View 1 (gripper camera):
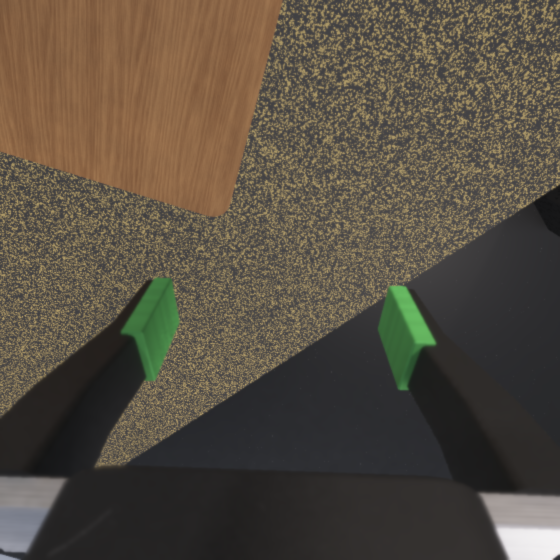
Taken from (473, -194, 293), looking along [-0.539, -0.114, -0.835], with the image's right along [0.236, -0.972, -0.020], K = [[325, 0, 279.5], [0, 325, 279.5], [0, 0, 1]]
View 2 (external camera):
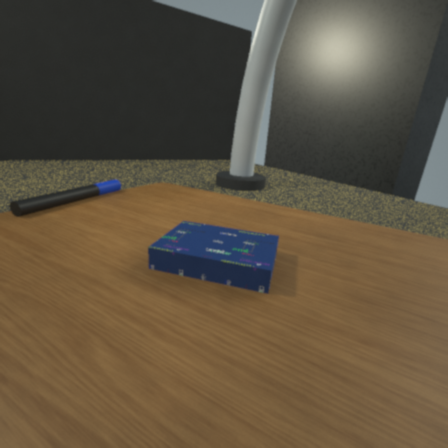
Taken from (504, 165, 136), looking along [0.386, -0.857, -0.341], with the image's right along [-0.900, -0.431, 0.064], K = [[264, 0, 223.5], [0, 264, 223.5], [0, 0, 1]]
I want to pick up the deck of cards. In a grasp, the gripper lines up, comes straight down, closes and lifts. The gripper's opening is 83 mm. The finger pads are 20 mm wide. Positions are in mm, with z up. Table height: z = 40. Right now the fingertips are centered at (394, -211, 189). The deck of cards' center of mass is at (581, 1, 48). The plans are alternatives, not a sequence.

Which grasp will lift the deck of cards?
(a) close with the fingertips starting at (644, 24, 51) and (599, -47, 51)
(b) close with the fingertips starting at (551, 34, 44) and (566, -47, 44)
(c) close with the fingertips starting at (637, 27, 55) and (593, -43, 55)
(b)

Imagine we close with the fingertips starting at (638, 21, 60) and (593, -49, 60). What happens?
The fingers miss it, and close on air.

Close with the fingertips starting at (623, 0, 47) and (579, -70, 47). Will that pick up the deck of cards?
No.

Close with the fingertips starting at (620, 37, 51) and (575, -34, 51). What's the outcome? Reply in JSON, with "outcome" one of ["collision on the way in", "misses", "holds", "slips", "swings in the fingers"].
{"outcome": "collision on the way in"}

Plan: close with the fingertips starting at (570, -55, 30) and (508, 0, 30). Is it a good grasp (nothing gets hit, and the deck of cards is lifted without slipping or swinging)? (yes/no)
no

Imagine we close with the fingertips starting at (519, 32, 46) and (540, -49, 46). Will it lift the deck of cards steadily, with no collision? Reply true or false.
false

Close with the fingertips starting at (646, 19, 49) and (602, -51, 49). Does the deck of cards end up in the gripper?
No
